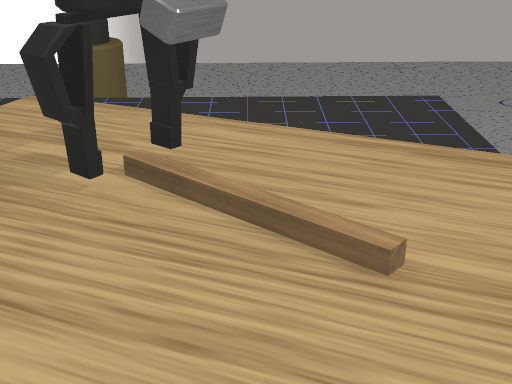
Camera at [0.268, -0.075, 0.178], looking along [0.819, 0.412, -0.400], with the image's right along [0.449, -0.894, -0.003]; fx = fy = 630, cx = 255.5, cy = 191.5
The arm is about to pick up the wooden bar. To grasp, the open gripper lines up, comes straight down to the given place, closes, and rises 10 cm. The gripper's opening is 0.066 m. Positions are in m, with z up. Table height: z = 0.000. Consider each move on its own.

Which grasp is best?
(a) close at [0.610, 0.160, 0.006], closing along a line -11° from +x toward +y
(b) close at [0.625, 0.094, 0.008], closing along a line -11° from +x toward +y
(a)

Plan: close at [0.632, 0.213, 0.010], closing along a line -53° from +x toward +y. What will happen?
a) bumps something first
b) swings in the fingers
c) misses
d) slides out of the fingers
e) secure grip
d

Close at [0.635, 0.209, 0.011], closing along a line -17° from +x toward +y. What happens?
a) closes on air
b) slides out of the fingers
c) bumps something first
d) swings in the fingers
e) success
e

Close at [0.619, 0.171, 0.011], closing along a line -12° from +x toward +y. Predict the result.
It's held firmly, and lifts cleanly.

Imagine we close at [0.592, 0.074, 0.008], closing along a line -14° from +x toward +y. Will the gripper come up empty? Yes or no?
No
